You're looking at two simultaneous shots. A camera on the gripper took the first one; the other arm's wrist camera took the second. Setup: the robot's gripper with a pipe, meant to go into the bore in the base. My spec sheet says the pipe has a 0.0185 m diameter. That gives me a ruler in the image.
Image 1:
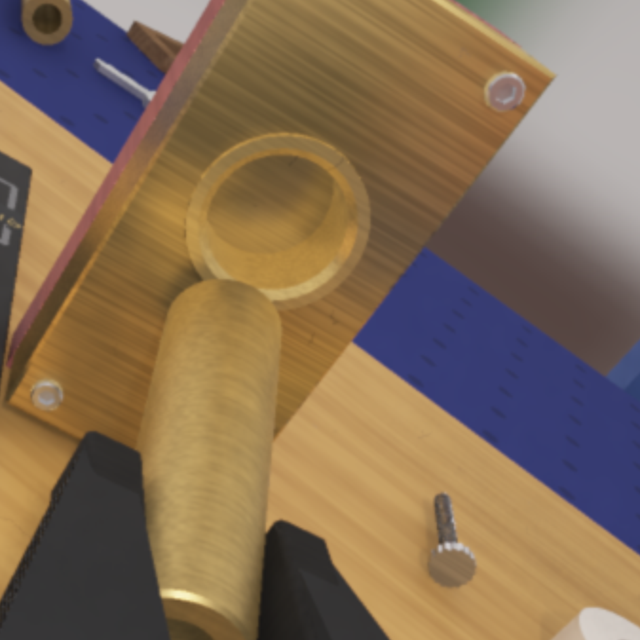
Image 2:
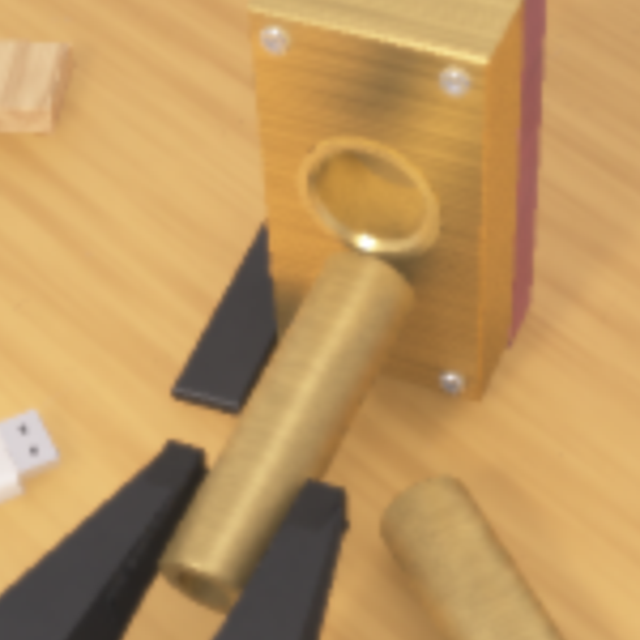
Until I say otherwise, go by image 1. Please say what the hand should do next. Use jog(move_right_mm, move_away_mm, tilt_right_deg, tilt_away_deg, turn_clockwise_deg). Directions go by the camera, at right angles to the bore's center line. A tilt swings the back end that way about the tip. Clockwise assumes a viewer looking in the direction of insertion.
jog(11.5, -13.5, 9, -4, 0)
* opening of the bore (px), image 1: (277, 227)
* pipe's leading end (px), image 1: (223, 330)
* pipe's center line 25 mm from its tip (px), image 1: (208, 422)
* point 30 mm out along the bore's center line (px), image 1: (300, 307)
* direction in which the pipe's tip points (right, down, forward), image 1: [0.17, -0.61, 0.77]
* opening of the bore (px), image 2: (368, 201)
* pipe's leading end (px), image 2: (370, 282)
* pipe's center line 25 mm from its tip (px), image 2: (313, 388)
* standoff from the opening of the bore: 3 mm
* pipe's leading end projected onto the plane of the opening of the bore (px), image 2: (376, 270)
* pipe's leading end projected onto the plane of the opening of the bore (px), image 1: (221, 321)

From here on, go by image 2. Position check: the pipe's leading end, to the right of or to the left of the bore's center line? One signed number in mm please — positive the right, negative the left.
8
